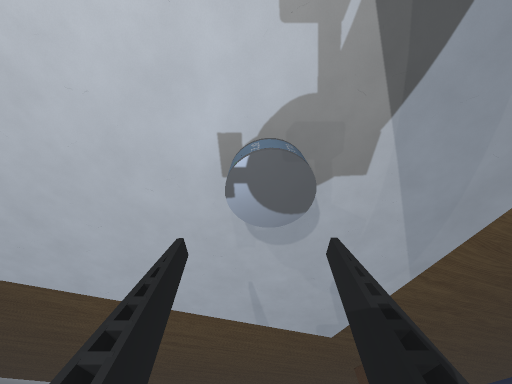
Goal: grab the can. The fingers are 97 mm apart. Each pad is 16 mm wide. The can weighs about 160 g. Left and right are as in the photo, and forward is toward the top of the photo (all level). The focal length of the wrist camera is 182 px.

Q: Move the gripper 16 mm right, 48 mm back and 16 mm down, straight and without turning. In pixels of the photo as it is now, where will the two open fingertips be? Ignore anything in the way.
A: (220, 269) and (329, 269)

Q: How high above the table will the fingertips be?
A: 76 mm

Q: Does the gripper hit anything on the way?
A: No.

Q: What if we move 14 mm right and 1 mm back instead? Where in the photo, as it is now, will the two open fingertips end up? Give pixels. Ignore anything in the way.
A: (207, 247) and (349, 246)

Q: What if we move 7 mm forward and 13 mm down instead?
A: (190, 226) and (324, 226)
